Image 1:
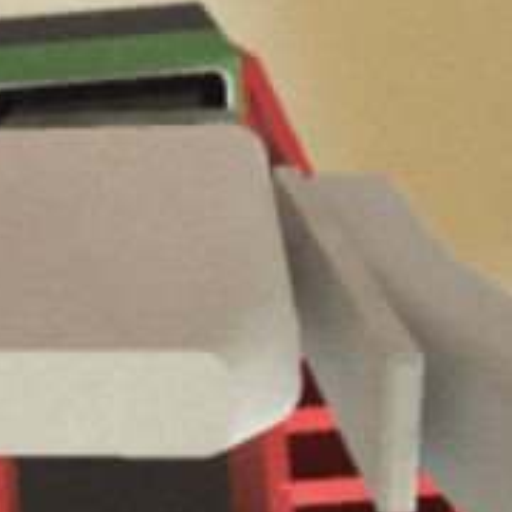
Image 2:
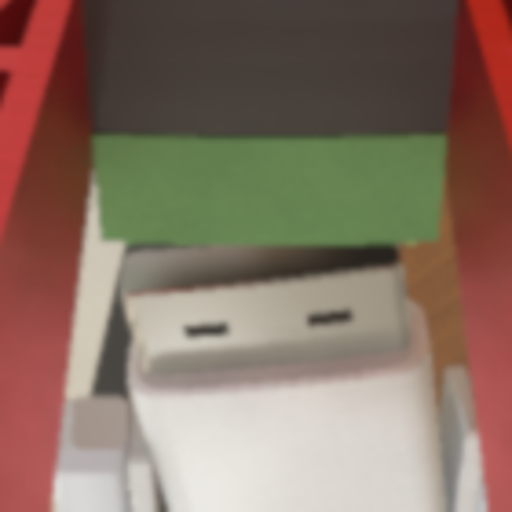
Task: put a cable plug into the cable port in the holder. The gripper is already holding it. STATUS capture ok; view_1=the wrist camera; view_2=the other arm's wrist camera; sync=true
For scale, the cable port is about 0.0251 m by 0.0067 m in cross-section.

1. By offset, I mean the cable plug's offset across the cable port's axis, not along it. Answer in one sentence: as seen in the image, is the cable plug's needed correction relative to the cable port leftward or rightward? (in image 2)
Its needed correction is rightward.
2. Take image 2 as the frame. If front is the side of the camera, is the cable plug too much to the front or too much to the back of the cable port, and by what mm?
Too much to the front, 1.9 mm.
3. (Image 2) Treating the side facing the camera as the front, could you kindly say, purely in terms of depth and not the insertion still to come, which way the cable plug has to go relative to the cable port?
Toward the back
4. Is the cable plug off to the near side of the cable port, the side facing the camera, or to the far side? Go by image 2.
near
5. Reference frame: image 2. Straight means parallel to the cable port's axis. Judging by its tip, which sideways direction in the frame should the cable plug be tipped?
Right
